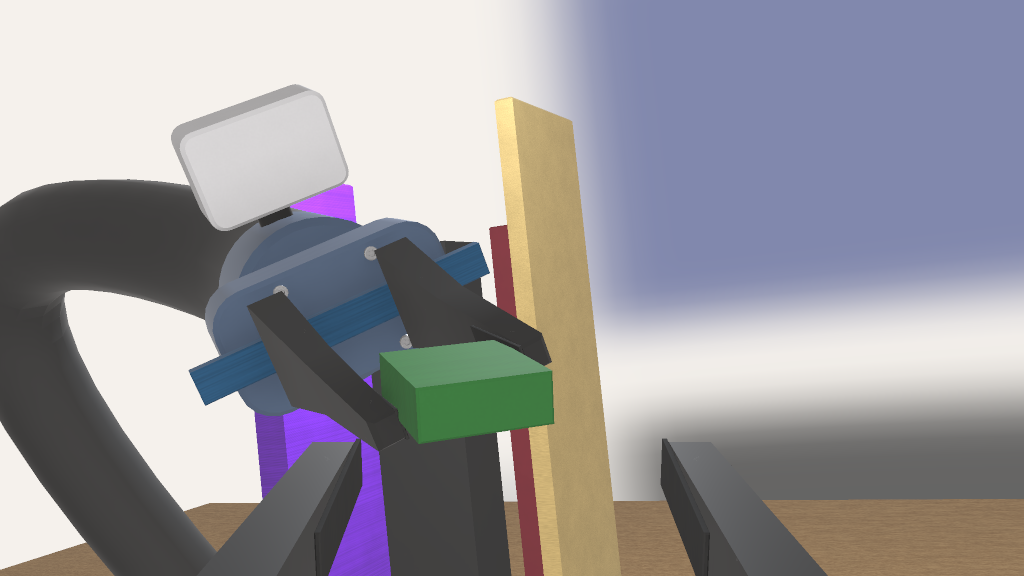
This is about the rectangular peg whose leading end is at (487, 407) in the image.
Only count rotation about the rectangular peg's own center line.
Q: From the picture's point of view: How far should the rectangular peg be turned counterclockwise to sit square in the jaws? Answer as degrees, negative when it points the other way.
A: +19
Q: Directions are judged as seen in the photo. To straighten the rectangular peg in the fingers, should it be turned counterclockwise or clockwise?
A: Counterclockwise
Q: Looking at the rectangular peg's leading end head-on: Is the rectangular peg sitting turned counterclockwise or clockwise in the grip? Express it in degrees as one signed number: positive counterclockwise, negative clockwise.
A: -19
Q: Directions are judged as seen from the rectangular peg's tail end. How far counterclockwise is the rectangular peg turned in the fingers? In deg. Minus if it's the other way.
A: +19
